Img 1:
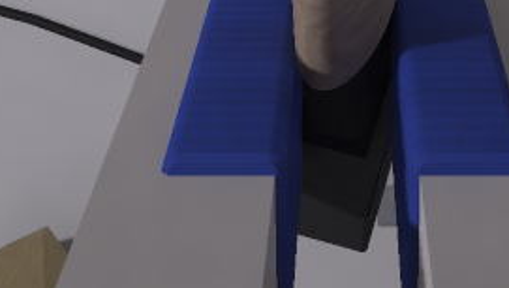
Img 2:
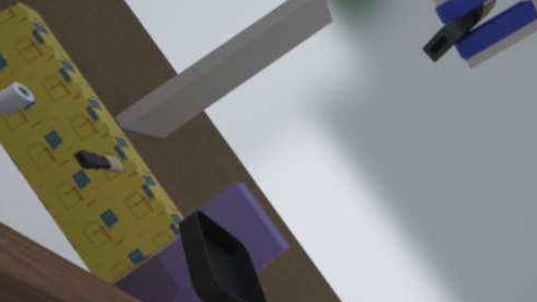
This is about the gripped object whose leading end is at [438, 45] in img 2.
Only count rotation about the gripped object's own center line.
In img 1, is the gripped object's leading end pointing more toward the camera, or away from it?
Away
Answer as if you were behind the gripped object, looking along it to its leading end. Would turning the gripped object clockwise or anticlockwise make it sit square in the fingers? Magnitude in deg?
Anticlockwise, 16 degrees
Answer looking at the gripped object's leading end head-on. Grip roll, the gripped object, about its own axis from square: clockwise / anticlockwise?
Anticlockwise
